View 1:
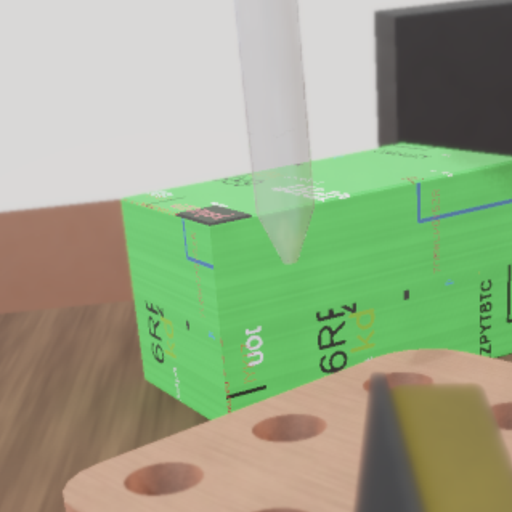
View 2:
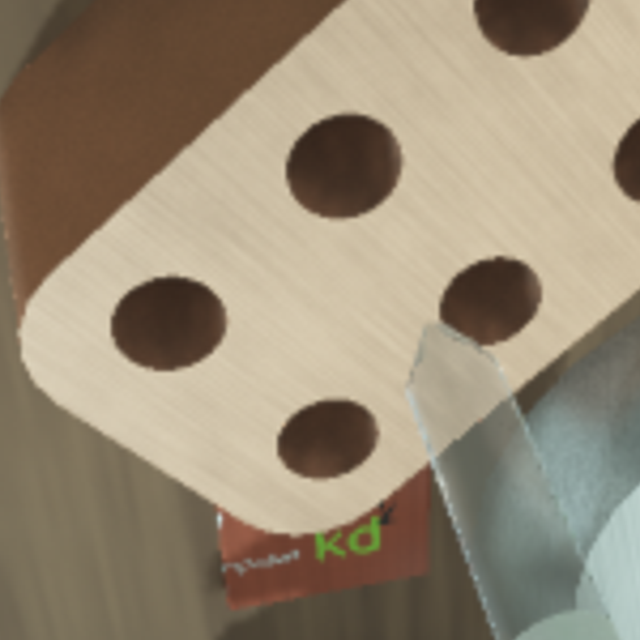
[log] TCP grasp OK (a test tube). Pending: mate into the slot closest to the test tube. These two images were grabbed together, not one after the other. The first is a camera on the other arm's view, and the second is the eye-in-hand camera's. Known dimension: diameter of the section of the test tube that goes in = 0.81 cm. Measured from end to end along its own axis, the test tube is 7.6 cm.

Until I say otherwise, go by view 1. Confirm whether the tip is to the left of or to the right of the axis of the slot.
right
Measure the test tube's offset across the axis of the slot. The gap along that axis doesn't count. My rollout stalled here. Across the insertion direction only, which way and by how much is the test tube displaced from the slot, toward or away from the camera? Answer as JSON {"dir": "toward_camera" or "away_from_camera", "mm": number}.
{"dir": "toward_camera", "mm": 2}
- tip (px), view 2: [433, 330]
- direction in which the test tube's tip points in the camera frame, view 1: [0.14, 0.87, 0.47]
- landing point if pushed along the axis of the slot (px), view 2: [363, 179]
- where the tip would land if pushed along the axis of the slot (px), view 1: [301, 430]
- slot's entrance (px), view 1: [289, 427]
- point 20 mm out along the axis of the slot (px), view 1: [279, 299]
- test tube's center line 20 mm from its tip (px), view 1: [276, 112]
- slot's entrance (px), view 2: [344, 167]
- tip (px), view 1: [290, 261]
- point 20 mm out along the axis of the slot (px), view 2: [396, 282]
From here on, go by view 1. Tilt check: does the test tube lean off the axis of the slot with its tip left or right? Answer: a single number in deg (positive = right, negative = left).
1.6
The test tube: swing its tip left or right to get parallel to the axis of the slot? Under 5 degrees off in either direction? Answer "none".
none
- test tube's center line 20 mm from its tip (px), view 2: [495, 484]
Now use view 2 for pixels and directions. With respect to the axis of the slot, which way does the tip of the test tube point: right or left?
right
